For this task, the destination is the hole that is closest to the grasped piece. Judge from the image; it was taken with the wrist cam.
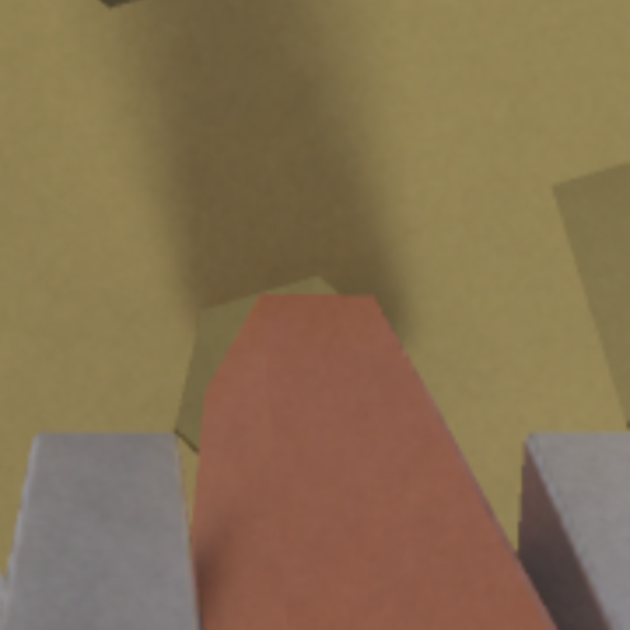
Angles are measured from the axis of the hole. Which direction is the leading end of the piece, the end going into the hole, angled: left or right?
right
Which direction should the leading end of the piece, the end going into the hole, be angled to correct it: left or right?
left
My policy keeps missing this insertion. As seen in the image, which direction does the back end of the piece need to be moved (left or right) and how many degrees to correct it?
Right, 3.7 degrees
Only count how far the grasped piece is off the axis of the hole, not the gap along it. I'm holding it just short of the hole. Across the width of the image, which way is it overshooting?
To the right.
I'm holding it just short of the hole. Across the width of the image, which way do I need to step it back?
To the left.
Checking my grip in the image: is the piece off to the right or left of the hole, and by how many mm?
Right, 2 mm
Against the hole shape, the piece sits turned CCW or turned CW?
CW
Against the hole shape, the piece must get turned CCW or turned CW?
CCW
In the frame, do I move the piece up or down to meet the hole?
down
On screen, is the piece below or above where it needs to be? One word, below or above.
above
